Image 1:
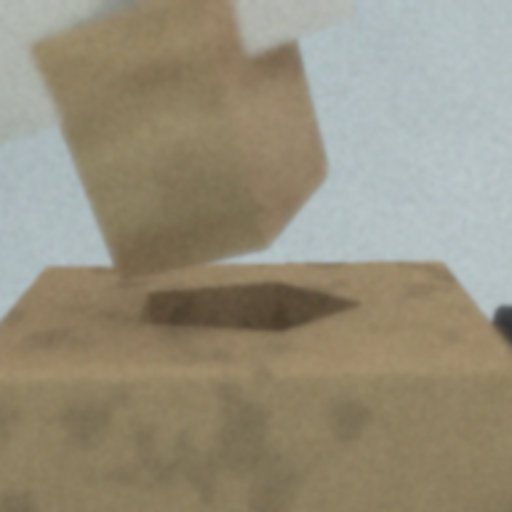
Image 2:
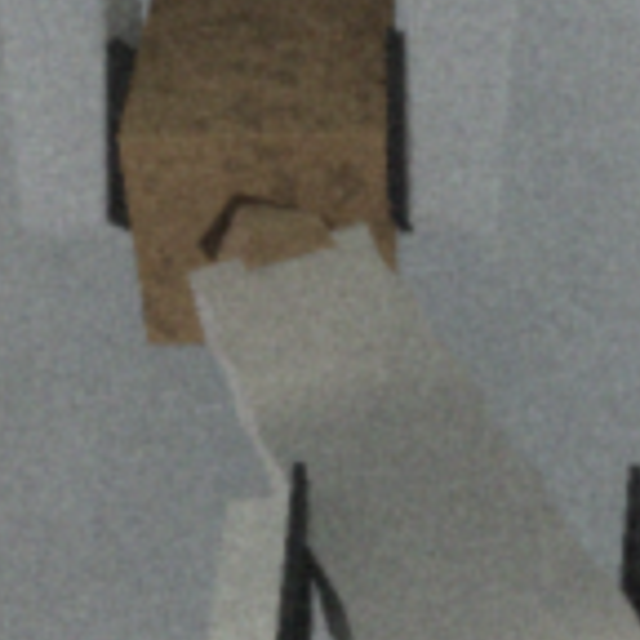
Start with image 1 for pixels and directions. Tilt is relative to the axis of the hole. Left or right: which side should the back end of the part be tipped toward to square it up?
Right

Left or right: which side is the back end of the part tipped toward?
Left

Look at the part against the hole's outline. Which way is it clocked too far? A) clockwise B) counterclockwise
B

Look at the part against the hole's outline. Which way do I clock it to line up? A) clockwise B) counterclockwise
A

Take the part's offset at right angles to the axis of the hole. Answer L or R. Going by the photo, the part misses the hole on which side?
L

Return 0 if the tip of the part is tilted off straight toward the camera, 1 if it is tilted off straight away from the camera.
1

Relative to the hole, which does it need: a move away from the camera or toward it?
away

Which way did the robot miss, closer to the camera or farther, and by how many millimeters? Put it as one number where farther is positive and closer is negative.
-1.5 mm

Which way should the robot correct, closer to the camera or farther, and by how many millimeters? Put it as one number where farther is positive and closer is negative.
+1.5 mm
